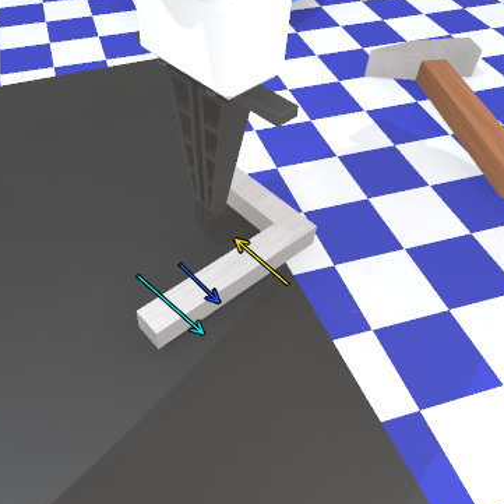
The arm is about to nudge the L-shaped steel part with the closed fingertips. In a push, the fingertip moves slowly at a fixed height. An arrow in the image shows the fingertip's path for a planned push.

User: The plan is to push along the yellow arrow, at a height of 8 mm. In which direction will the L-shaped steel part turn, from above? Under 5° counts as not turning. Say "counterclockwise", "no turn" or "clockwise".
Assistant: no turn
